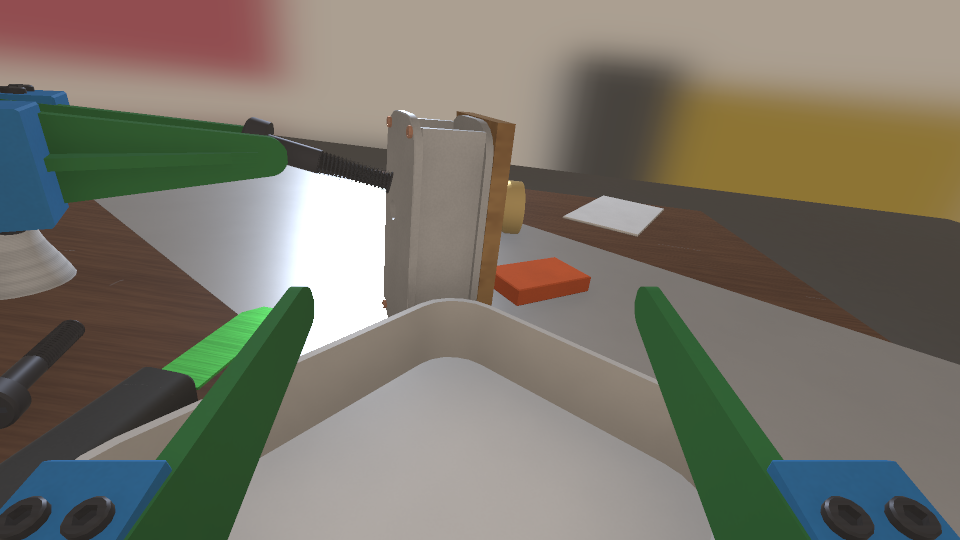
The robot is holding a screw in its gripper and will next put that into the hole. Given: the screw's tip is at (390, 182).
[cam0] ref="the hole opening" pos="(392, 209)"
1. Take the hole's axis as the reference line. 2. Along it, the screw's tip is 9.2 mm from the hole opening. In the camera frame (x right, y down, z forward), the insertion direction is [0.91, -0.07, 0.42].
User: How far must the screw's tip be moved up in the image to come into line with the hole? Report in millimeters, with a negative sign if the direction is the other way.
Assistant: -10.0

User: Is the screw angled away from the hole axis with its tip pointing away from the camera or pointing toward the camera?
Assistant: toward

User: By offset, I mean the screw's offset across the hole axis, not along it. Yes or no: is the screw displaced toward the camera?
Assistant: Yes

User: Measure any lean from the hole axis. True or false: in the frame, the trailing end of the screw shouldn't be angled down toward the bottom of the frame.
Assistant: False

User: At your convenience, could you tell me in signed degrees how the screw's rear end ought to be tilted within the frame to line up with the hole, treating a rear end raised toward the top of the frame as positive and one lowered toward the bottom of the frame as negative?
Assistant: -16°

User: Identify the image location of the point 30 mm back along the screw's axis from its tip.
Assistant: (299, 155)

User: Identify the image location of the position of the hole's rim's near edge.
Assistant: (395, 209)

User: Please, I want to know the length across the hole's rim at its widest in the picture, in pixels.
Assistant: 20 px

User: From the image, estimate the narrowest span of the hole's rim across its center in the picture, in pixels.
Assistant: 5 px

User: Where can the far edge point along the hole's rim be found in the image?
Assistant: (390, 209)

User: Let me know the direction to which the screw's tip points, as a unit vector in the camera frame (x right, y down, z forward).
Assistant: [0.93, 0.23, 0.29]

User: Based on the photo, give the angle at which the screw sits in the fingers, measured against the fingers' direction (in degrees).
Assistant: 25°

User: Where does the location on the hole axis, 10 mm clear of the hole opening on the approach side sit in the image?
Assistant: (369, 210)

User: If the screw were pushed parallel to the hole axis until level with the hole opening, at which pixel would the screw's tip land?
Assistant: (416, 183)

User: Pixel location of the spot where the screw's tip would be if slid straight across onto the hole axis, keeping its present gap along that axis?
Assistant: (371, 210)

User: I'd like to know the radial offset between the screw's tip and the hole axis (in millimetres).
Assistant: 36.8 mm
